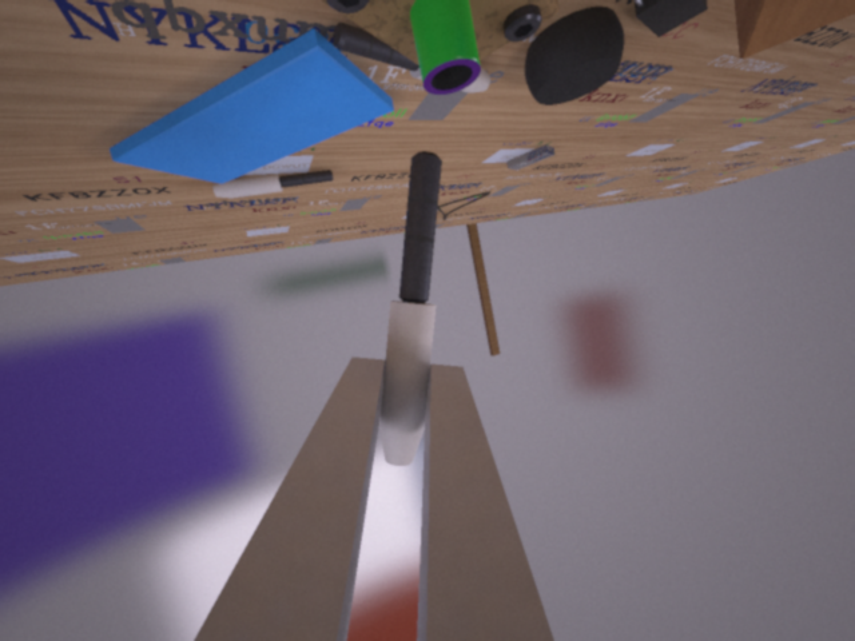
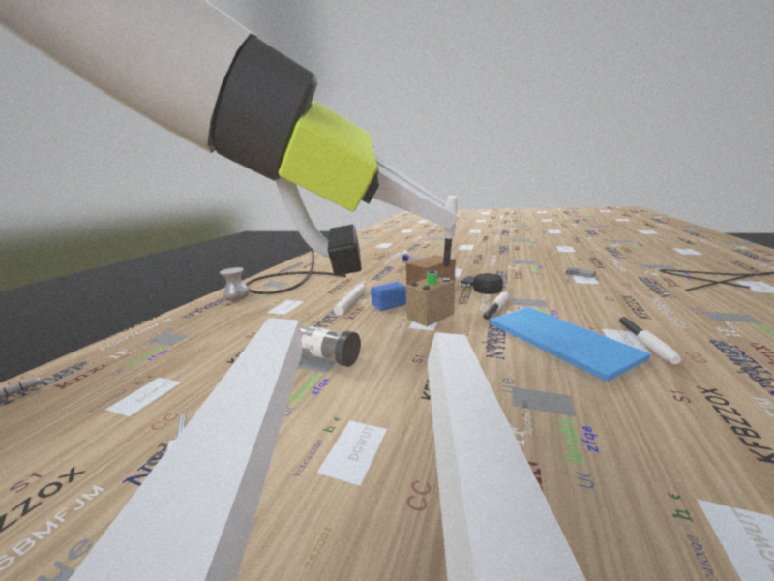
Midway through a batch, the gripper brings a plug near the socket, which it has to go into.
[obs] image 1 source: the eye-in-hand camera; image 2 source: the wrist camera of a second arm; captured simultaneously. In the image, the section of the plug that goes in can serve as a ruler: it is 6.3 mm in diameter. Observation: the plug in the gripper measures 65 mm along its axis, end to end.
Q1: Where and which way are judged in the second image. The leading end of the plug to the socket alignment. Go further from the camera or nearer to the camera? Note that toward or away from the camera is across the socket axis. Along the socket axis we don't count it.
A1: Further
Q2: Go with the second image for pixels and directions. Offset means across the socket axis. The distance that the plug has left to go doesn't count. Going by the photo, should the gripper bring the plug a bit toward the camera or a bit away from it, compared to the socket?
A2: A bit away from the camera, 2.4 mm.
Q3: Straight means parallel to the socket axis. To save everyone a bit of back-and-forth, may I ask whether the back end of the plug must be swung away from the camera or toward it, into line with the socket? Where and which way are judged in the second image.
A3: Away
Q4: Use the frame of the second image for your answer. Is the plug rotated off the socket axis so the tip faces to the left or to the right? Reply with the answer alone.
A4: Left
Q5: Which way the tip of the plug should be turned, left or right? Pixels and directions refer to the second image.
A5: It should be turned to the right.
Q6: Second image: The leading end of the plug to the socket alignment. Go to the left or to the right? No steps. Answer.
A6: Left
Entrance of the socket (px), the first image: [451, 78]
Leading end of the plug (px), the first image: [427, 155]
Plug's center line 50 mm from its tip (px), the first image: [404, 395]
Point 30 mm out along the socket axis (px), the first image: [484, 257]
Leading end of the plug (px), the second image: [446, 265]
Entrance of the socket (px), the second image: [431, 272]
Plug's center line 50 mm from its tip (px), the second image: [450, 214]
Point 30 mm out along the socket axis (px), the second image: [431, 240]
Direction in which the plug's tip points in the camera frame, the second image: [0.04, 0.79, 0.61]
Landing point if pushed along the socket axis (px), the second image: [446, 273]
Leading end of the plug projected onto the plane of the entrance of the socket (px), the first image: [420, 118]
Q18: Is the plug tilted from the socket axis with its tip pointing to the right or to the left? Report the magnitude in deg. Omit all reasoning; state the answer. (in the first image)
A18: Right, 17°
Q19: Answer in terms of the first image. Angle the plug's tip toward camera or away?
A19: toward
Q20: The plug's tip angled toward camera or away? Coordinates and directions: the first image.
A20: away
